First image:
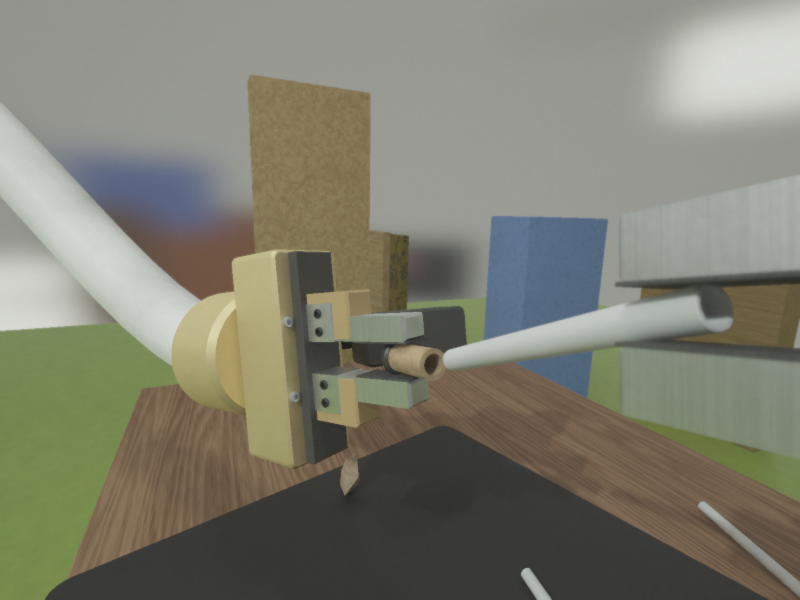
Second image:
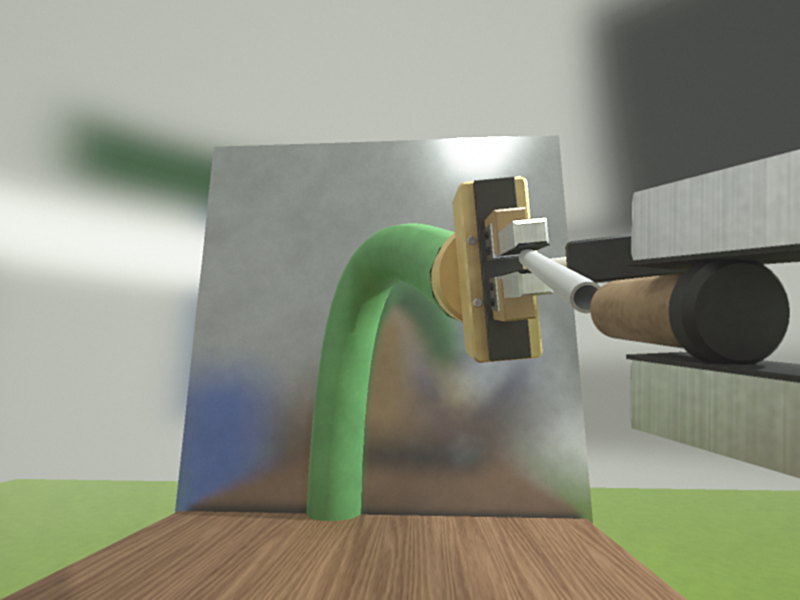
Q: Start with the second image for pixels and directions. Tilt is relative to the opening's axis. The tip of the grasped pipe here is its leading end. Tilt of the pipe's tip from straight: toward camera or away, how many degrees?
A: Toward, 10°
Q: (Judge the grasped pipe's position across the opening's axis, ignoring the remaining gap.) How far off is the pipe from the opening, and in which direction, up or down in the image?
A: 2.6 mm up
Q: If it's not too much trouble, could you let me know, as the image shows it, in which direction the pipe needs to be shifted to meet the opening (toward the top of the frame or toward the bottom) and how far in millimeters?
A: Toward the bottom of the frame, 2.6 mm
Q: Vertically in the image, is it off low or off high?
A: High
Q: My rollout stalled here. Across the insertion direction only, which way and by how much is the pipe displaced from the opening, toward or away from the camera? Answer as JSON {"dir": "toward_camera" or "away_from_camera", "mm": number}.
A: {"dir": "toward_camera", "mm": 1.4}
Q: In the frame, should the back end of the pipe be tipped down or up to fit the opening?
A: down
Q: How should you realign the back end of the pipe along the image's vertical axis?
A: Tilt it down
